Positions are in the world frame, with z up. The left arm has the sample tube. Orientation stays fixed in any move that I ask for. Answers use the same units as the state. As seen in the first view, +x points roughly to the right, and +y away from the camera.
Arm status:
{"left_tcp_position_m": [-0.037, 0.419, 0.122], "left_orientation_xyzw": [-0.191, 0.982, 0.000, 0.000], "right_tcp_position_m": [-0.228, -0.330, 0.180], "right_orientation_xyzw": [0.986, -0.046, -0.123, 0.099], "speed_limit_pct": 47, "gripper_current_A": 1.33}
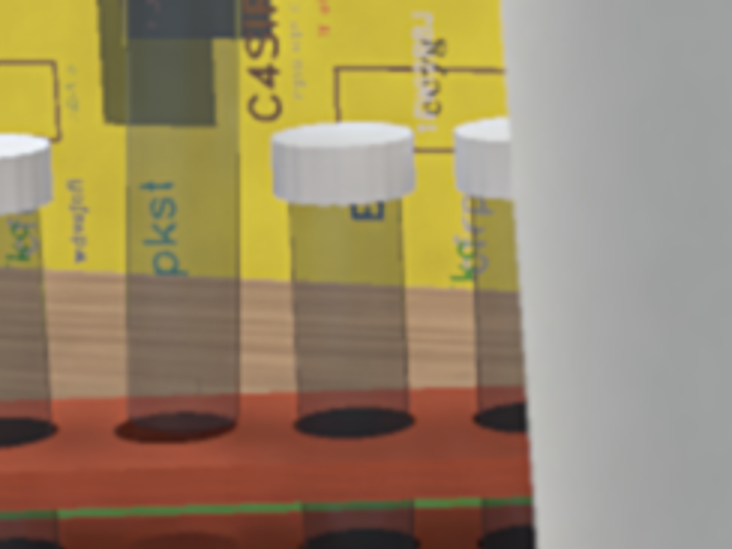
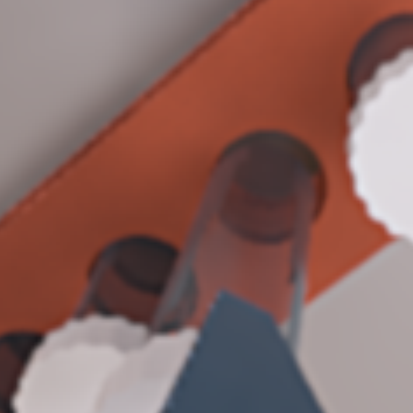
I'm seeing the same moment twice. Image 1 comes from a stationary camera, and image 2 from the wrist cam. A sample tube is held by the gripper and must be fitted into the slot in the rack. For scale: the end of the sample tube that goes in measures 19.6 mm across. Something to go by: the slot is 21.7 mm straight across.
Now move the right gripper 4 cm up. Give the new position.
[-0.228, -0.330, 0.220]
